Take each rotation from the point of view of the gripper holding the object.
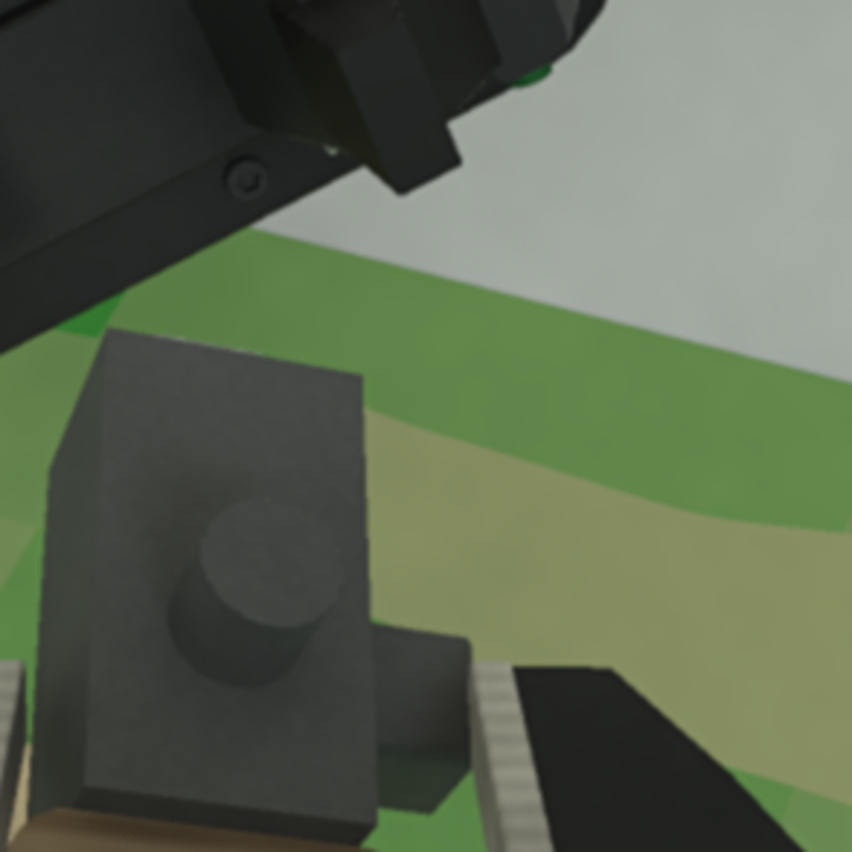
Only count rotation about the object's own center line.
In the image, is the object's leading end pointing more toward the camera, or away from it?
away

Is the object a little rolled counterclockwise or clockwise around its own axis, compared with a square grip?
clockwise

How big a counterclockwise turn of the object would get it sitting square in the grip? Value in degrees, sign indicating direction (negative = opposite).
17
